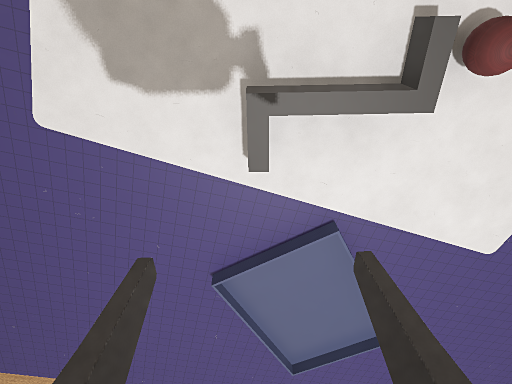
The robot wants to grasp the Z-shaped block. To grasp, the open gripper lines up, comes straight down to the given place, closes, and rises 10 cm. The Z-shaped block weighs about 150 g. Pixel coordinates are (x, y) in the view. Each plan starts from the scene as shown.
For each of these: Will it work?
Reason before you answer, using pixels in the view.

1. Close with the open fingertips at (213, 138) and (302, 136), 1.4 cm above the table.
Way in: clear.
The fingers overlap it by 1.8 cm from their tips.
Width at the pads: 1.9 cm
Once gripped, the pads press on it head-on.
Weight: about 150 g
Center of mass: (337, 99), 8.0 cm horizontally from the middle of where it's gripped
The pads can hold that.
Answer: Yes

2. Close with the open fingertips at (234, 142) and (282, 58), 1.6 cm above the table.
Way in: clear.
The fingers overlap it by 1.6 cm from their tips.
They meet a corner or a slope.
That's too steep for friction to hold.
Answer: No

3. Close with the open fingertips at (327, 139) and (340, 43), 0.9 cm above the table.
Way in: clear.
The fingers overlap it by 2.3 cm from their tips.
Width at the pads: 1.9 cm
Once gripped, the pads press on it head-on.
Weight: about 150 g
Center of mass: (337, 99), 0.2 cm horizontally from the middle of where it's gripped
The pads can hold that.
Answer: Yes
